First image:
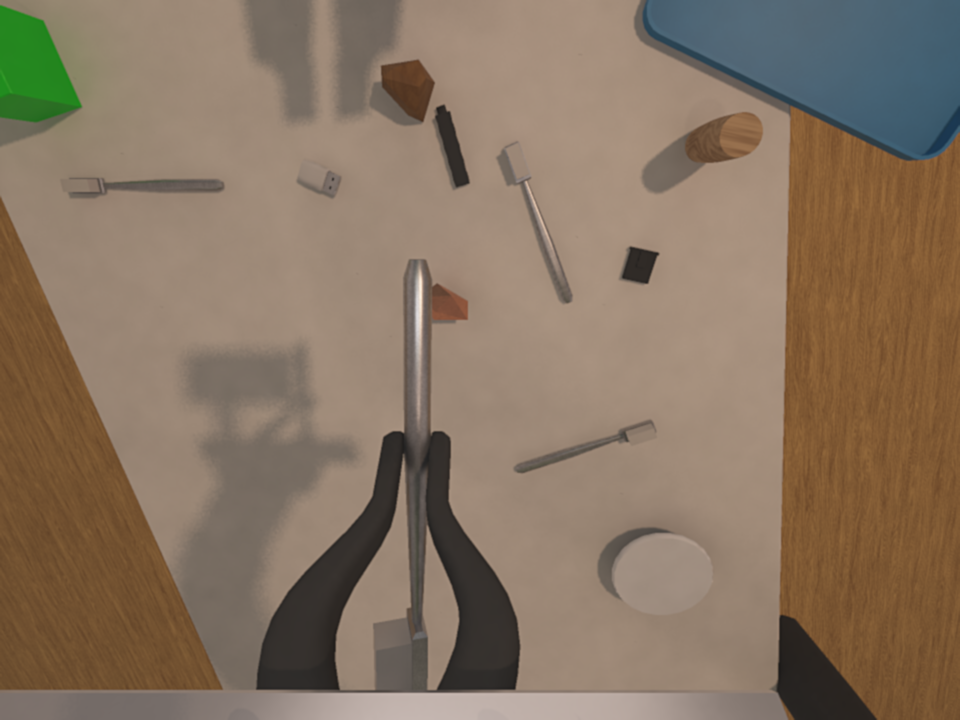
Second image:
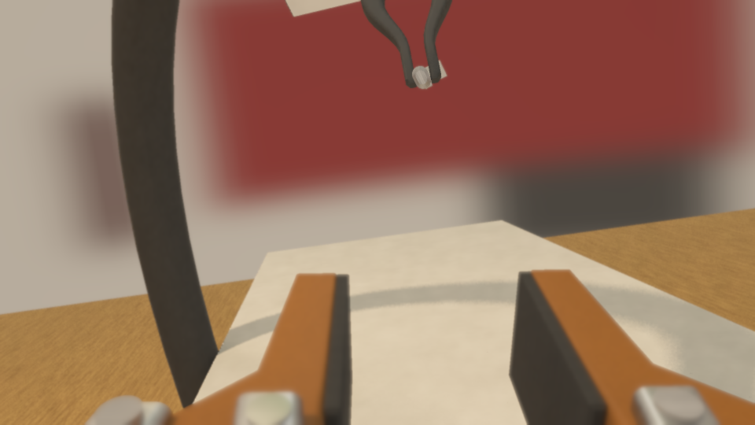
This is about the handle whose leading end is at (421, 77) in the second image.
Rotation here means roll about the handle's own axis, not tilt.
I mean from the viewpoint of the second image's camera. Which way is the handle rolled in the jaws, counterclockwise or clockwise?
counterclockwise
